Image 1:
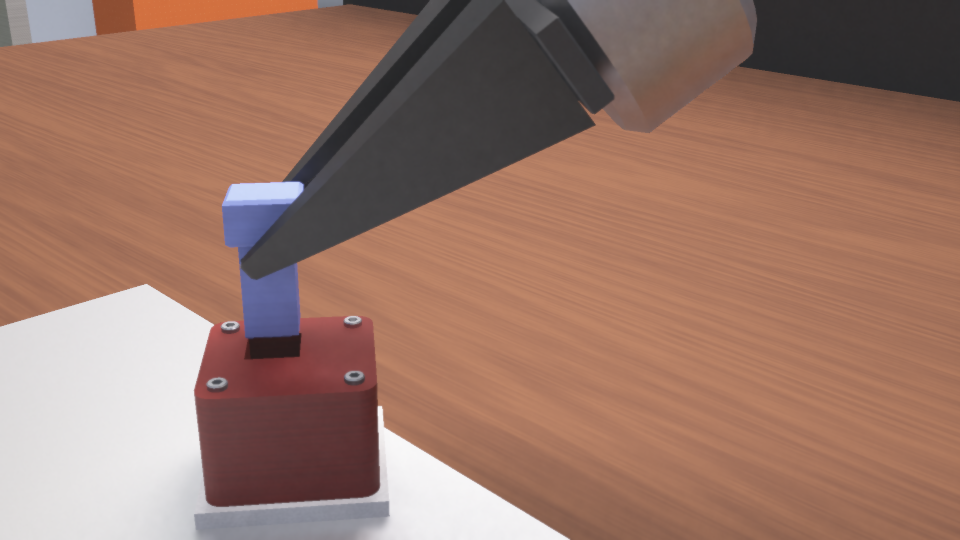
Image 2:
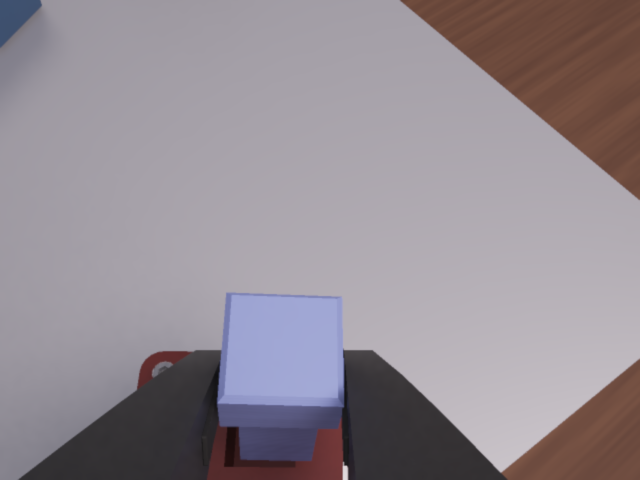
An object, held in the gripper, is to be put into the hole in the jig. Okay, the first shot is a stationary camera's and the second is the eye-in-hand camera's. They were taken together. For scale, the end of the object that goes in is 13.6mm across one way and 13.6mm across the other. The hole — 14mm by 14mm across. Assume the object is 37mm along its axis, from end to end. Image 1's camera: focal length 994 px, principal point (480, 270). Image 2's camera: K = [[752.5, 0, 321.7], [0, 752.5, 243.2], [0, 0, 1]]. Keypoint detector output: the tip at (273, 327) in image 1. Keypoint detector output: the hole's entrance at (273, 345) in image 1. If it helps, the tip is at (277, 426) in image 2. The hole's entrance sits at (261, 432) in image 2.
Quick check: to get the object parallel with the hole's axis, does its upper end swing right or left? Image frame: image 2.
Left
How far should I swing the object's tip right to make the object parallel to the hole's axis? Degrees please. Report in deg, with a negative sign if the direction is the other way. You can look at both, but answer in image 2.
3.8
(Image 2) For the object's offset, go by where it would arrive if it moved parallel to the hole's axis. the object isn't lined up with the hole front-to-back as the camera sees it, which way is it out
forward, toward the camera
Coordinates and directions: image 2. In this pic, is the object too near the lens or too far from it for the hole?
Too near
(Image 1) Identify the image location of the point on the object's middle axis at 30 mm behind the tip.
(265, 218)
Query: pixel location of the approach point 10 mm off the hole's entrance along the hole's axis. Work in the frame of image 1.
(270, 311)
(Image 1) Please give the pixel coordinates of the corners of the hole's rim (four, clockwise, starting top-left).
(248, 335), (301, 332), (299, 357), (243, 359)
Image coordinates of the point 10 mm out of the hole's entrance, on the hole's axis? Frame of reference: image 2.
(258, 414)
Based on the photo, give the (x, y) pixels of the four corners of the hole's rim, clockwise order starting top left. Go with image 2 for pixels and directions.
(229, 398), (297, 399), (295, 467), (223, 466)
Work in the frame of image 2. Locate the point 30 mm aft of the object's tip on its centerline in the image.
(281, 363)
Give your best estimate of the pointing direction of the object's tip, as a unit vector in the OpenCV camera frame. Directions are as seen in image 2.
[-0.07, 0.55, 0.83]
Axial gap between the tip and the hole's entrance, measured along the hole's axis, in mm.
3.6 mm
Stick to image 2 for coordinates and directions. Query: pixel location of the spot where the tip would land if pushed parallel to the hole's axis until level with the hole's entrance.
(277, 433)
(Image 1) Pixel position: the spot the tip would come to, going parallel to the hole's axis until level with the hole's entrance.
(274, 340)
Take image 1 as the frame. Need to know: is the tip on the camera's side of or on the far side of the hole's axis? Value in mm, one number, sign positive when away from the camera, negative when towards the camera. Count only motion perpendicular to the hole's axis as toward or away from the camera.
3.2
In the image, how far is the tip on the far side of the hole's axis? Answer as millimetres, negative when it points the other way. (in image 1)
3.2
